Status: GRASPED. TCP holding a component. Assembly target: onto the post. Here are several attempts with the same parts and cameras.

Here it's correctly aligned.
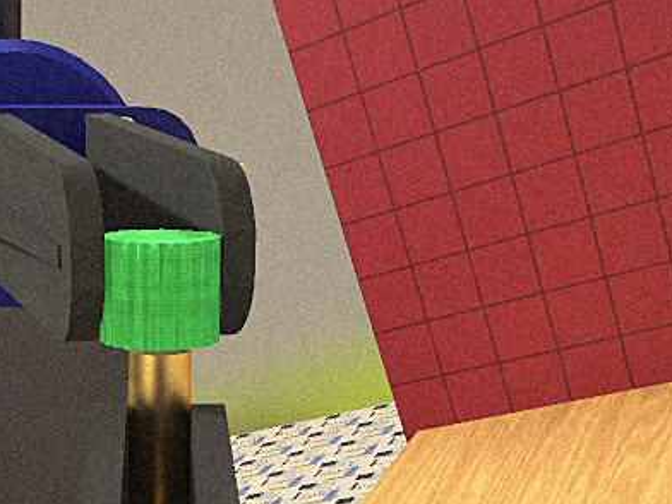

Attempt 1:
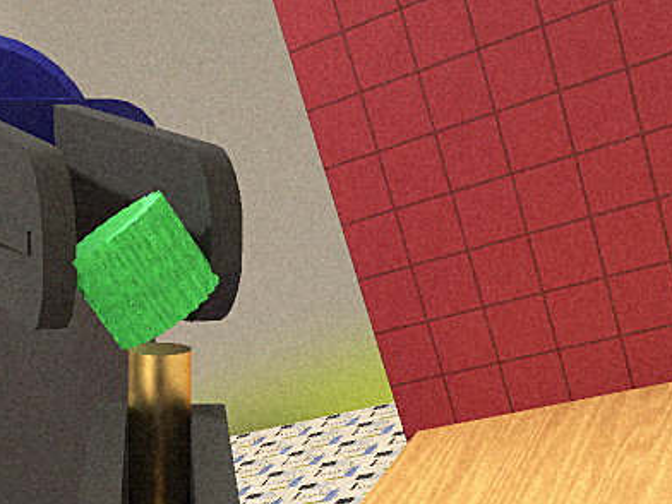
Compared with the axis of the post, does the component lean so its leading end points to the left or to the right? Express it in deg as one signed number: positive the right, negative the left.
+34.5

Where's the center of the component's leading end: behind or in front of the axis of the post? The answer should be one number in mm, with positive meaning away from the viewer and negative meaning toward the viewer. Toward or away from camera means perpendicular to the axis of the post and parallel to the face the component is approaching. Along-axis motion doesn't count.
+0.9

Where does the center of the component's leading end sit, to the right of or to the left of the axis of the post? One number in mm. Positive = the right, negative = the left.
+1.3

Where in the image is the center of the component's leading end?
(169, 312)

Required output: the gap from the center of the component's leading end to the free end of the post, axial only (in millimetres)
4.6 mm

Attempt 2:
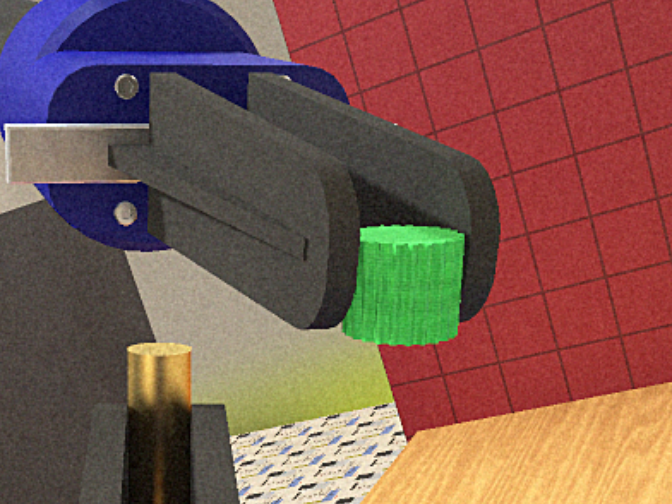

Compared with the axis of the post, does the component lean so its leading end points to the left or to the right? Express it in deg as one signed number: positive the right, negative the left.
+0.8

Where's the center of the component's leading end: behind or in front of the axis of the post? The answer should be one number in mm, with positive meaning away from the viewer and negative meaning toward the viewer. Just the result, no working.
+12.4

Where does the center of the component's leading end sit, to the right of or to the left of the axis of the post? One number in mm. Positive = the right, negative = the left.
+32.2

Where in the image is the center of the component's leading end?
(399, 331)

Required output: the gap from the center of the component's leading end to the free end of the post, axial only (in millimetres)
0.6 mm

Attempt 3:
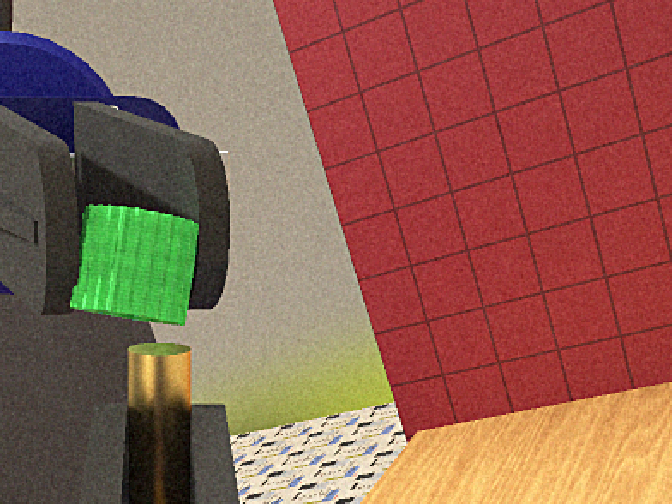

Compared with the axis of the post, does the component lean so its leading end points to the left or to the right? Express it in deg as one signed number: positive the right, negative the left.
-9.0

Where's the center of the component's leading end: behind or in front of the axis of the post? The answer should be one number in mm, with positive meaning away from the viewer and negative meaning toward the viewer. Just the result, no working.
+5.5

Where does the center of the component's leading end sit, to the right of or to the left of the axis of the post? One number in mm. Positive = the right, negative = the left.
-4.3

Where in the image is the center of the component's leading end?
(127, 316)

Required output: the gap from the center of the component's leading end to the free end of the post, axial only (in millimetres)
3.4 mm

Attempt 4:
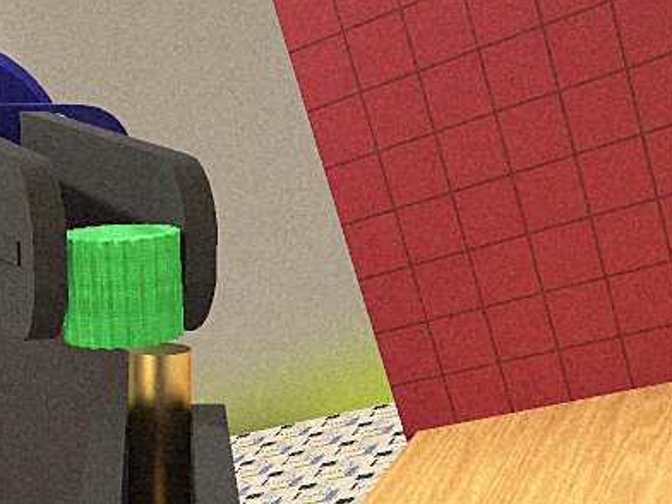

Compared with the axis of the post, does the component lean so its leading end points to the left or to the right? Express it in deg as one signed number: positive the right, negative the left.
+2.6

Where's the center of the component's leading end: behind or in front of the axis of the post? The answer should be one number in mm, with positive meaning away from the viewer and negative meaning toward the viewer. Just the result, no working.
-0.2

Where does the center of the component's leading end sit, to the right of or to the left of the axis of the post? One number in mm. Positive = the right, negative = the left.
-4.7

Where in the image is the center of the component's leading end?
(123, 335)

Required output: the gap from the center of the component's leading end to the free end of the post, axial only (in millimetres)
1.8 mm

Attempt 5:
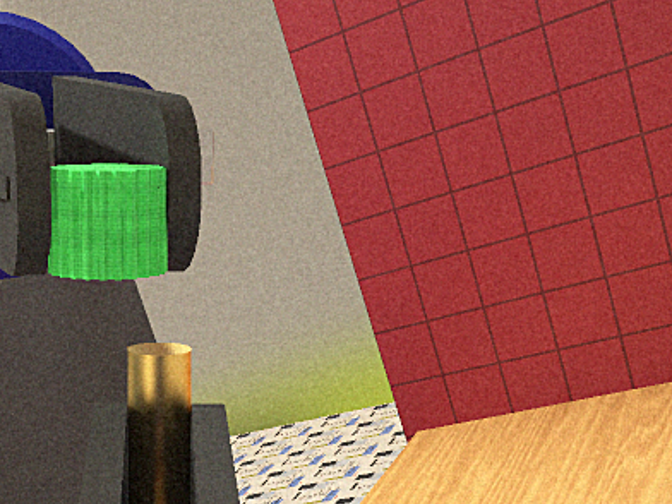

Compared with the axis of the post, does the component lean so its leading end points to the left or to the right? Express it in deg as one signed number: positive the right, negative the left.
0.0

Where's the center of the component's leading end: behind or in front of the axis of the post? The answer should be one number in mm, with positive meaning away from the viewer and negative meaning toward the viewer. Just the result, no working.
+4.2

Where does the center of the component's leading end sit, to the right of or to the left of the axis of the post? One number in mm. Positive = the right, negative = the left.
-6.8

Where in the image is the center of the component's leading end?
(107, 271)

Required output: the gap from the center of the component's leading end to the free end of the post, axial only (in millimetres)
9.6 mm

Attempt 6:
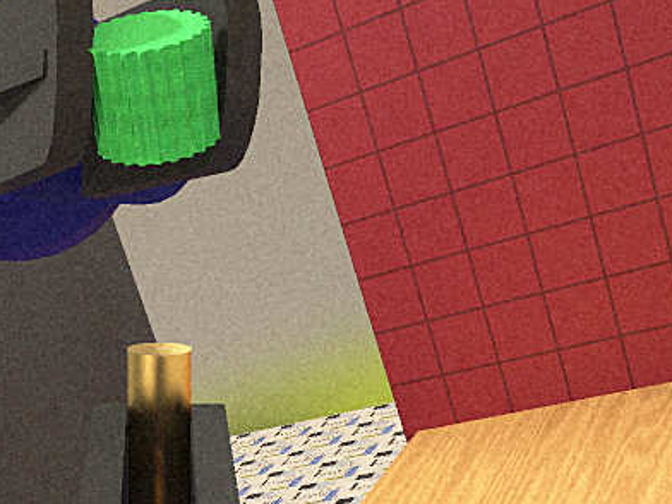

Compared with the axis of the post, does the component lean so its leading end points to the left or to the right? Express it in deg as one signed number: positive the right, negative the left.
+7.9

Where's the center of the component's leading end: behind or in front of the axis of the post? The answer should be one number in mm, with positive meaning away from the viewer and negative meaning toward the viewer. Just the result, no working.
0.0

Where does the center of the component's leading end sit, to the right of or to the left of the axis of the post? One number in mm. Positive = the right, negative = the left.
0.0

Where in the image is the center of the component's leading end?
(159, 139)

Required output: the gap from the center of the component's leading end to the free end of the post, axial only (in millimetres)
26.5 mm
